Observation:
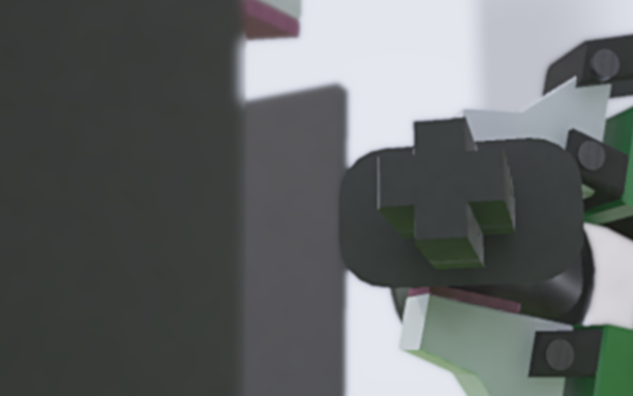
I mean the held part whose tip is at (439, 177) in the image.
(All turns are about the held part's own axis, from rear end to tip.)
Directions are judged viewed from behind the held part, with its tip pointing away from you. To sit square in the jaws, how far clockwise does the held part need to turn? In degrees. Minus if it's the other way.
-12
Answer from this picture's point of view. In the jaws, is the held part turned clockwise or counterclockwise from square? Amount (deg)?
Counterclockwise, 12°
